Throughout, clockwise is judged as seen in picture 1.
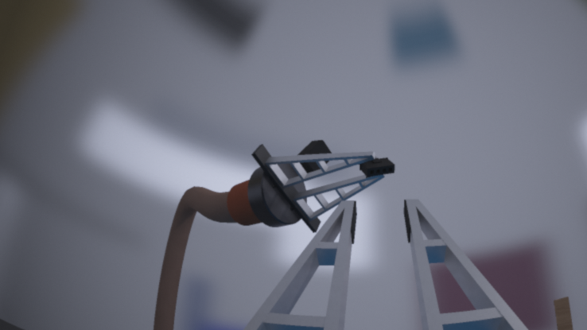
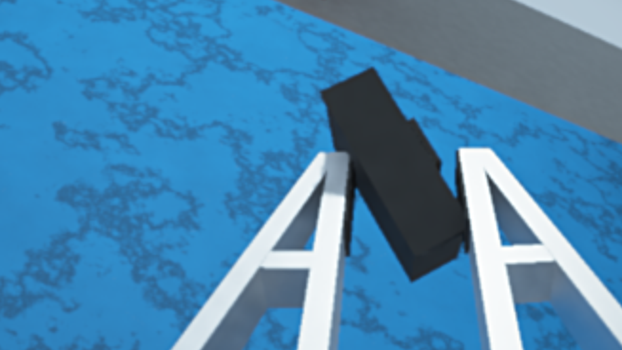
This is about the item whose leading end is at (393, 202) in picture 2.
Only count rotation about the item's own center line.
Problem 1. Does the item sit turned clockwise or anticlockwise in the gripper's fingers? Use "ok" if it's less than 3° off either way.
clockwise

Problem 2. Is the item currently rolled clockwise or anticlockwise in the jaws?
clockwise
